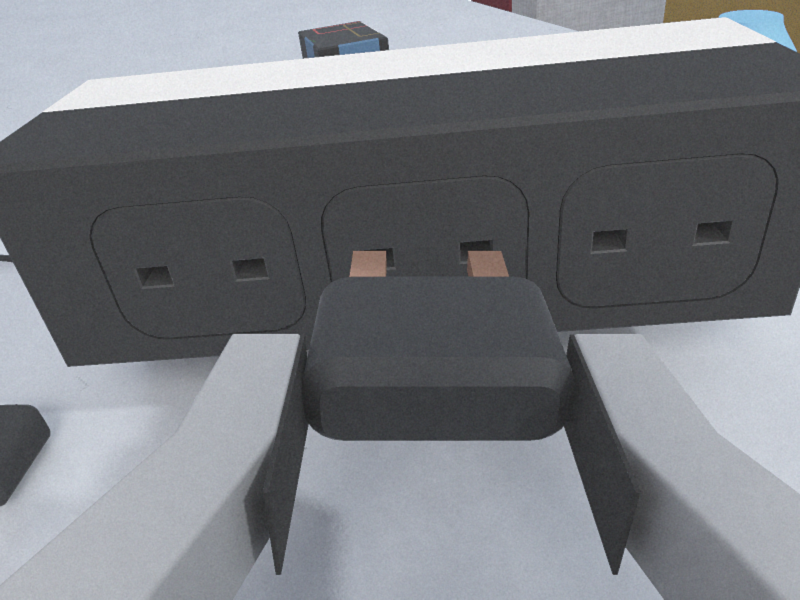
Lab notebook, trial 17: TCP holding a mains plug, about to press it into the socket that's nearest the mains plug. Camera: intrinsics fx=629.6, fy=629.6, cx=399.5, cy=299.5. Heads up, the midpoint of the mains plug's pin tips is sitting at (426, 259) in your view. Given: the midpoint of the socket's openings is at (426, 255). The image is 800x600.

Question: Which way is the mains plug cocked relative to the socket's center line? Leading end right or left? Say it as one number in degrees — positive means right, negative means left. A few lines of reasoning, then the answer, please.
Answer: Leading end at (426, 259)
30 mm back along its center line: (434, 348)
If it were straight, that would be at (432, 360)
The difference has a component of 1.9 px right
At about 6.52 px/mm, that's 1.9 / 6.52 = 0.3 mm
Its tail end leans asin(0.3 / 30) = 1° that way, so its leading end points left
=> -1
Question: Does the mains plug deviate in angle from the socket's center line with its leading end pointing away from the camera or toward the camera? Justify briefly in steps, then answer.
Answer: If it were straight, the mains plug would be seen about 31° from end-on
It's seen about 27° from end-on
Its tail end leans 31 - 27 = 4° toward the camera, so its leading end points away from the camera
=> away
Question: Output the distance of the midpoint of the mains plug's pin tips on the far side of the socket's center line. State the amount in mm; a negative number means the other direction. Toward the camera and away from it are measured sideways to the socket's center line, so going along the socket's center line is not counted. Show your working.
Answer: Leading end at (426, 259), socket at (426, 255)
Gap along the axis ≈ 15.0 mm
Pushed straight in, it lands at (424, 222)
Its miss has a component of 33.1 px toward the camera
Scale that way ≈ 4.03 px/mm
Offset = 33.1 / 4.03 = 8.2 mm
=> -8.2
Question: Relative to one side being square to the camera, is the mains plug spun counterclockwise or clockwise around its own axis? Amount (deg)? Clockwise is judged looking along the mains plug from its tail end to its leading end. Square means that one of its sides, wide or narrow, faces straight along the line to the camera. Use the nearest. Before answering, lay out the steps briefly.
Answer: Across its leading end, its midline runs from (353, 259) to (499, 259)
Square to the camera, that would run from (354, 265) to (500, 253)
So it's rolled about 5° clockwise
=> clockwise, 5 deg
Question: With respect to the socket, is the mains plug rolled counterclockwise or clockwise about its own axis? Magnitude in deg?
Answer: clockwise, 5 deg
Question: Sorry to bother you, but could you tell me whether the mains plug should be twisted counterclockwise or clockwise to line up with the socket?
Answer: Counterclockwise
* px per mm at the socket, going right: 4.5
